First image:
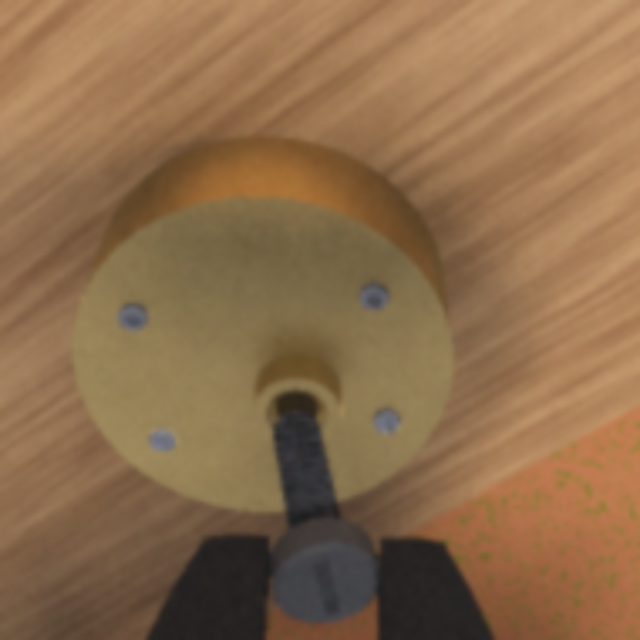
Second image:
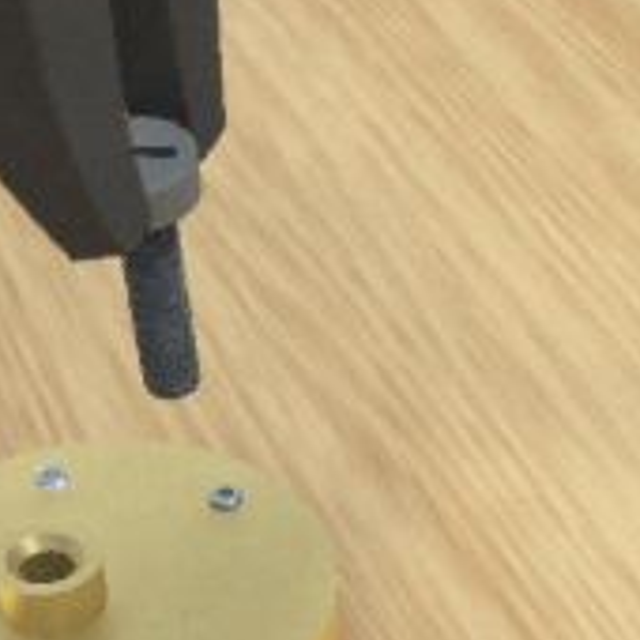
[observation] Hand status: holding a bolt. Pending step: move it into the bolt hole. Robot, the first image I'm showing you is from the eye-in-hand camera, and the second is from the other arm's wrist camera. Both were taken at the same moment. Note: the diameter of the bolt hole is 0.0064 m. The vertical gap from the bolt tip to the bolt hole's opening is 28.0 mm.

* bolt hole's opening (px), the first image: (296, 415)
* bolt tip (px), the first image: (295, 429)
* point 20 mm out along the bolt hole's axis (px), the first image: (291, 503)
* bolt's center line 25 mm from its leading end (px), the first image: (324, 572)
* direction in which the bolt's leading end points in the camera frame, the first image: [-0.17, -0.58, 0.80]
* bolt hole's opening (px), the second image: (45, 558)
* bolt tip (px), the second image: (172, 381)
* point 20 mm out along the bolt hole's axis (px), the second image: (22, 413)
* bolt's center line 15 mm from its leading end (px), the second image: (152, 263)
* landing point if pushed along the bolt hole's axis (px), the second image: (191, 593)
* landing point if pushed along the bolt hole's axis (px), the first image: (302, 308)
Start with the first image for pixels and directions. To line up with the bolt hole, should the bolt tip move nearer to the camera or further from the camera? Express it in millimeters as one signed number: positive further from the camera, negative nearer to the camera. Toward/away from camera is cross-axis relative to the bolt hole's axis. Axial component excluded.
18.5
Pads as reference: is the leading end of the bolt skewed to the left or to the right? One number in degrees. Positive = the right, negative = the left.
-9
